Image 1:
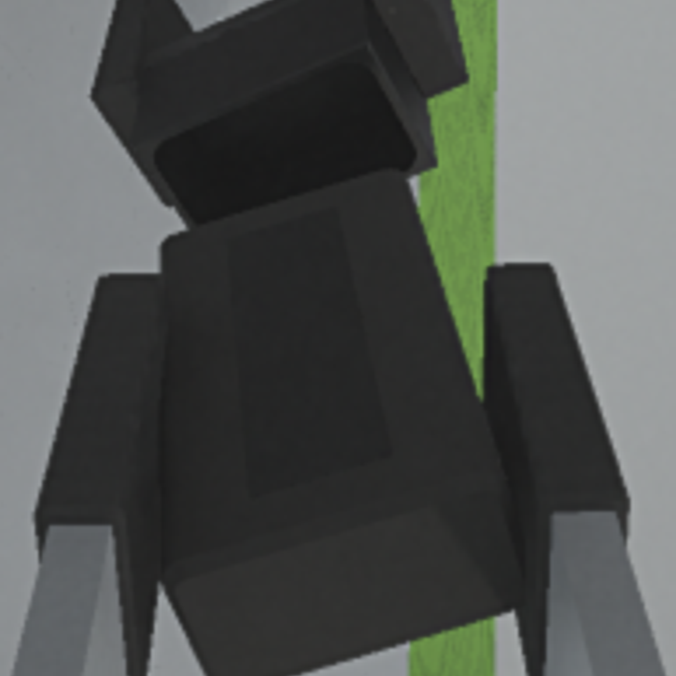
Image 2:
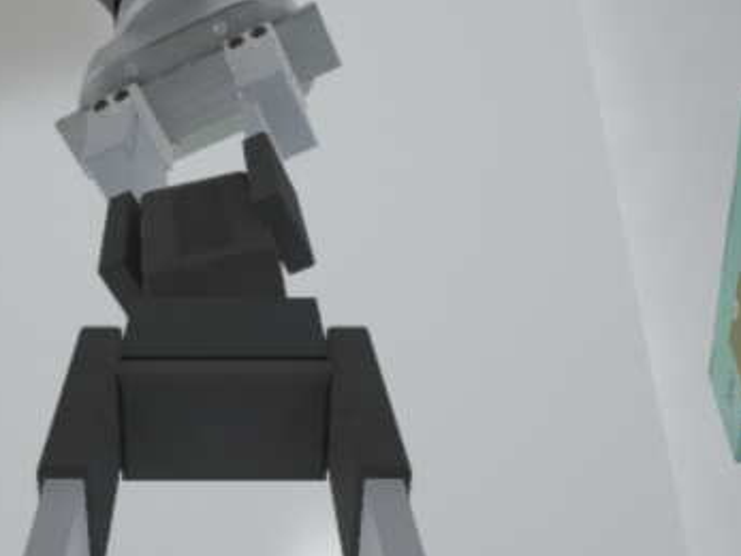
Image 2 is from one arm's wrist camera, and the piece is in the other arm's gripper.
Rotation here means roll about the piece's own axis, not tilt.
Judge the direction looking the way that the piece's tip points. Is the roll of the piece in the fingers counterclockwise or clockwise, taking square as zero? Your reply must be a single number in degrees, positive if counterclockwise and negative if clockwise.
+14
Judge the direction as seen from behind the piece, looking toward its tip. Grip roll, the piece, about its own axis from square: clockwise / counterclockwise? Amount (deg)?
Counterclockwise, 14°
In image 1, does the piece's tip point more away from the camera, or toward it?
Away
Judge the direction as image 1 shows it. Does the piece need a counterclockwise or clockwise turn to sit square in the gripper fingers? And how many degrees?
Clockwise, 14°
